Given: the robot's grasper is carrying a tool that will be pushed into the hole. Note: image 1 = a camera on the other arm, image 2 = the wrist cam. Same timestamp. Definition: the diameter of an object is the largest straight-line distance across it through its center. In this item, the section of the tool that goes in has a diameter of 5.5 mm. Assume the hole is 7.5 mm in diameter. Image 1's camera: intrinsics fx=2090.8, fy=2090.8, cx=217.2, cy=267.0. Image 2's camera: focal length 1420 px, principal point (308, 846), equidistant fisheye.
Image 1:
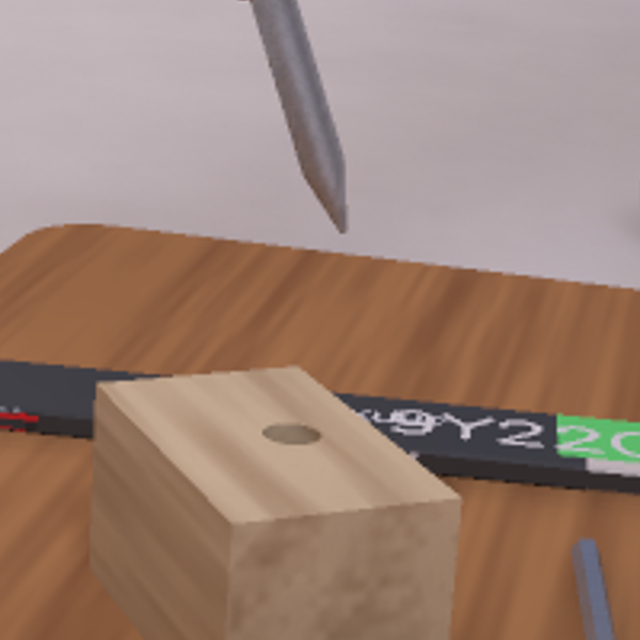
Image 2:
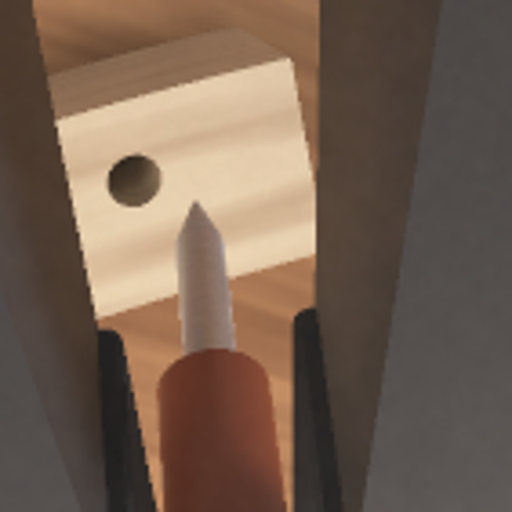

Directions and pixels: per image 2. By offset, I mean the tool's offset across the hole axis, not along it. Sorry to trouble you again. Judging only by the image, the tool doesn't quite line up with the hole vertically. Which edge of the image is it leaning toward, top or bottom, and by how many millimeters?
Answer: Top, 4 mm
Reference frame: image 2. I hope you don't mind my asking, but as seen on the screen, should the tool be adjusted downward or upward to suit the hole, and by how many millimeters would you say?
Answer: Downward, 4 mm
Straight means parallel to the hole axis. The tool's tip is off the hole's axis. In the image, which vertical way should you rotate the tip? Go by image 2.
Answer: Down
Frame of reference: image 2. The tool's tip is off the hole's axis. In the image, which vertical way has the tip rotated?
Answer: Up
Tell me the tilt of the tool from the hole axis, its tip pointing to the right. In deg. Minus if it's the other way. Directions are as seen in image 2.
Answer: 11
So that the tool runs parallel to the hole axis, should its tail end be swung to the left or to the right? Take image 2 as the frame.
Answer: Right
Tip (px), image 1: (343, 232)
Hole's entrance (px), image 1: (291, 434)
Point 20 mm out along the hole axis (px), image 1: (301, 283)
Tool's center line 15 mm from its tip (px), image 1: (308, 116)
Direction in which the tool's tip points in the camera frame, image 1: [0.29, 0.94, 0.15]
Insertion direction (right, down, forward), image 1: [-0.05, 0.96, 0.29]
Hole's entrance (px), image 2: (134, 181)
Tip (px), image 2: (195, 203)
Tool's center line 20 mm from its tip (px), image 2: (205, 310)
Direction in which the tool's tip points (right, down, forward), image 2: [-0.11, -0.88, 0.47]
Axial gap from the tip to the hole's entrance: 27 mm
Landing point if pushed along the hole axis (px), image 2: (145, 148)
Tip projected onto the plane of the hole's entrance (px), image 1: (328, 438)
